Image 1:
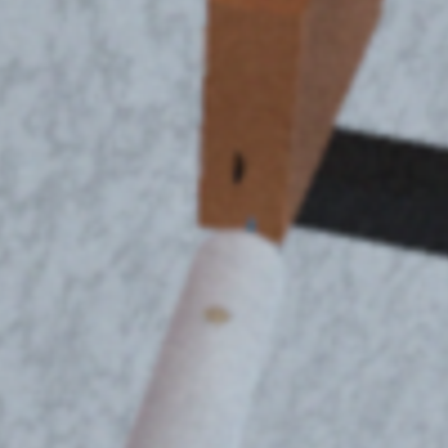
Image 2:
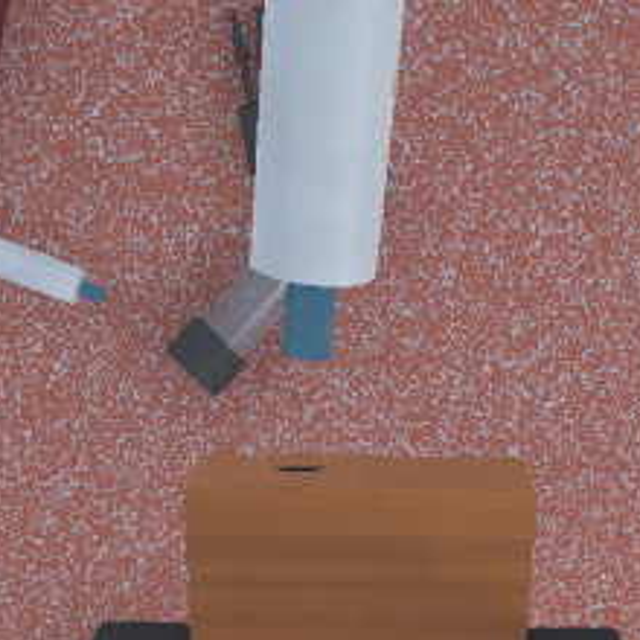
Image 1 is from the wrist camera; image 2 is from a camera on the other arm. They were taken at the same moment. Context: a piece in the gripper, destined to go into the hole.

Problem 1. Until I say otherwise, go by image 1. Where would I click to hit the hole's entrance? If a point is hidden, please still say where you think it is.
[238, 168]

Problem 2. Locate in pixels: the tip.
[251, 231]

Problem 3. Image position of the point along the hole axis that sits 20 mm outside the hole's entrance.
[185, 277]

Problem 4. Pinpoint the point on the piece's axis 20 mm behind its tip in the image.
[215, 341]

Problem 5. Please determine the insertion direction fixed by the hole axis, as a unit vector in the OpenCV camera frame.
[0.36, -0.63, 0.69]

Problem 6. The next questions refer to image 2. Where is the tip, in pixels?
[305, 358]

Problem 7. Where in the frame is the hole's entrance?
[298, 469]

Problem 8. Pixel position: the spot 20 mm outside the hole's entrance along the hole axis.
[296, 247]

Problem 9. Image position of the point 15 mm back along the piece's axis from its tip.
[320, 177]

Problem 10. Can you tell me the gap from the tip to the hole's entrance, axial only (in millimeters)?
11.4 mm

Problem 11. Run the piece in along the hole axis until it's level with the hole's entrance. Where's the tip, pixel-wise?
[306, 484]

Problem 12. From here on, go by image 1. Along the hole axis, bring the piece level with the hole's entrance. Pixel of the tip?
[279, 170]

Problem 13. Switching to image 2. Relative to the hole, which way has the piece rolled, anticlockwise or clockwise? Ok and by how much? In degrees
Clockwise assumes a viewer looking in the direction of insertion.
Can't tell exactly from this view: probably between 16 degrees clockwise and 12 degrees anticlockwise. A closer look or another angle would help.

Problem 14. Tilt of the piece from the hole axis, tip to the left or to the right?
Left

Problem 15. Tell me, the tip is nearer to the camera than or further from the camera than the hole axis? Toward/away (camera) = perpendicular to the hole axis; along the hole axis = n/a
Nearer

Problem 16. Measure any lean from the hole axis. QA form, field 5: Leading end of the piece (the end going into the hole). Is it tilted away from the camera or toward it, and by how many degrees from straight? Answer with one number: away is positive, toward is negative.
6°

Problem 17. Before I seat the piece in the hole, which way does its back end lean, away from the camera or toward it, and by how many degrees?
Toward the camera, by 6 degrees.

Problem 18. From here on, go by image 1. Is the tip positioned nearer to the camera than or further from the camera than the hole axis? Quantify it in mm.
Nearer, 2.3 mm
